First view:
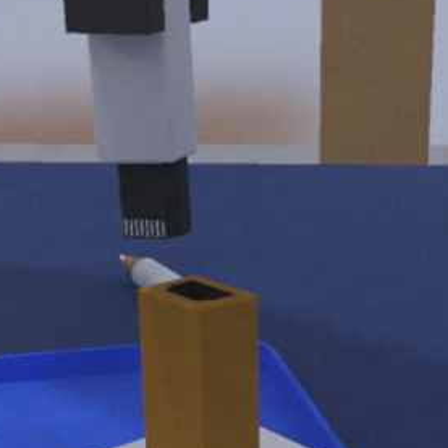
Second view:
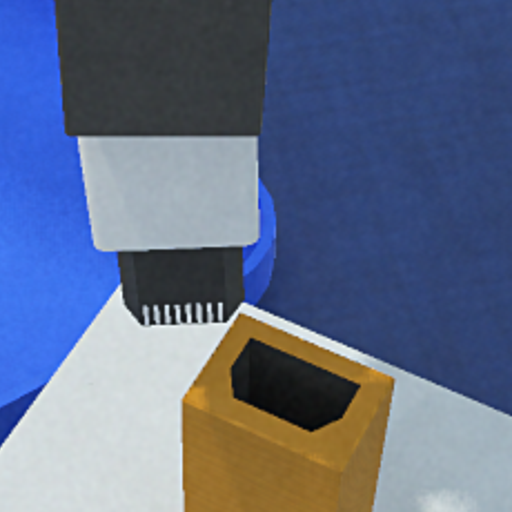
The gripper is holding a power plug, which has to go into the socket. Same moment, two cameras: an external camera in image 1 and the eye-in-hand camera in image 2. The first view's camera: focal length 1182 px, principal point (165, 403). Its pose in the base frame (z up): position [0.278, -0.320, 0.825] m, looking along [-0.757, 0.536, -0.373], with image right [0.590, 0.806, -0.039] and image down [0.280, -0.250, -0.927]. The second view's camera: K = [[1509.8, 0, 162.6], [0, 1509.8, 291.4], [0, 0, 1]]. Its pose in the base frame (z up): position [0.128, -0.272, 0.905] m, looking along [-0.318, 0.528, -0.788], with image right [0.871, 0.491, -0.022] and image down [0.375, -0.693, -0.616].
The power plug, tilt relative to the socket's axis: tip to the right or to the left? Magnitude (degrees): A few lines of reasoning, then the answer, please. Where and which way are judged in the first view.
Tip at (153, 234)
30 mm back along its center line: (143, 91)
If it were straight, that would be at (147, 91)
The difference has a component of 4.2 px to the left
At about 4.83 px/mm, that's 4.2 / 4.83 = 0.9 mm
Its top leans asin(0.9 / 30) = 2° that way, so its tip points to the right
Final answer: right, 2°

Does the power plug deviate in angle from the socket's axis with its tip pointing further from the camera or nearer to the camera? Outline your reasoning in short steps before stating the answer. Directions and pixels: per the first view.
If it were straight, the power plug would be seen about 76° from end-on
It's seen about 78° from end-on
Its top leans 78 - 76 = 2° further from the camera, so its tip points nearer to the camera
Final answer: nearer

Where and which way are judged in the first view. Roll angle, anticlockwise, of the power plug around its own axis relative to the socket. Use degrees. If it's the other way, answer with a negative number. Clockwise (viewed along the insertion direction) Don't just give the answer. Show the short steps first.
Across its tip, its midline runs from (123, 233) to (184, 235)
Matched to the socket, that would run from (134, 230) to (173, 238)
So it's rolled about 29° anticlockwise
Final answer: 29

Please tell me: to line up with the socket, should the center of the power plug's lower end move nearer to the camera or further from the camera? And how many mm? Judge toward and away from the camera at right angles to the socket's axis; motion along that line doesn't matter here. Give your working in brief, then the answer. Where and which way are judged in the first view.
The first view: tip at (153, 234), socket at (196, 291)
The second view: tip at (184, 298), socket at (288, 387)
Let g be the gap along the axis, d the offset away from the first view's camera, and s the offset to the right in the first view
s ≈ -8.8 mm
In the first view it looks 12.4 mm out along the axis: 0.96 g + 0.29 d + 0.01 s = 12.4
In the second view it looks 9.6 mm out along the axis: 0.57 g + 0.71 d + 0.42 s = 9.6
Solving: g = 9.7 mm, d = 10.9 mm
Final answer: nearer, 10.9 mm
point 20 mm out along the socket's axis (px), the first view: (194, 196)
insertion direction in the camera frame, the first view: [0.04, 0.93, 0.37]
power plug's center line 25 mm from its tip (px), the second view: (171, 150)
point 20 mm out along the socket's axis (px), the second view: (296, 285)
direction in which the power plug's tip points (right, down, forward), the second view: [0.06, 0.63, 0.77]
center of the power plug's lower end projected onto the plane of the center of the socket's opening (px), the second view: (184, 346)
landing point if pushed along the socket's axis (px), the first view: (155, 278)

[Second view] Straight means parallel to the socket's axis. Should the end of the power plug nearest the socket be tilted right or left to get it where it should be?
left

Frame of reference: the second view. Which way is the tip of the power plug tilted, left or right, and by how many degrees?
Right, 2 degrees
